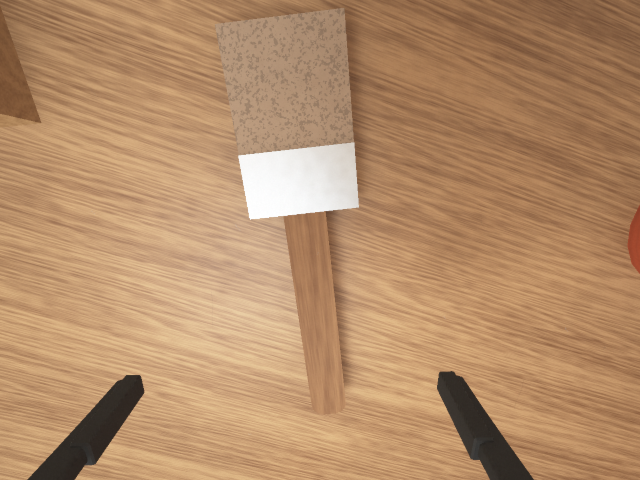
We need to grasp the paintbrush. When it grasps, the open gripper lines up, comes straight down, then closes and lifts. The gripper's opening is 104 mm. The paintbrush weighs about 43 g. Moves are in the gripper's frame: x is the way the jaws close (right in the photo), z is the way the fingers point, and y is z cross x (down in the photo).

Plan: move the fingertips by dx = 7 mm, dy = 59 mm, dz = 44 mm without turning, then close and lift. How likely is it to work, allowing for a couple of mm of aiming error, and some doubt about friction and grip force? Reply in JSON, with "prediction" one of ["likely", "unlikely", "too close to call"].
{"prediction": "unlikely"}
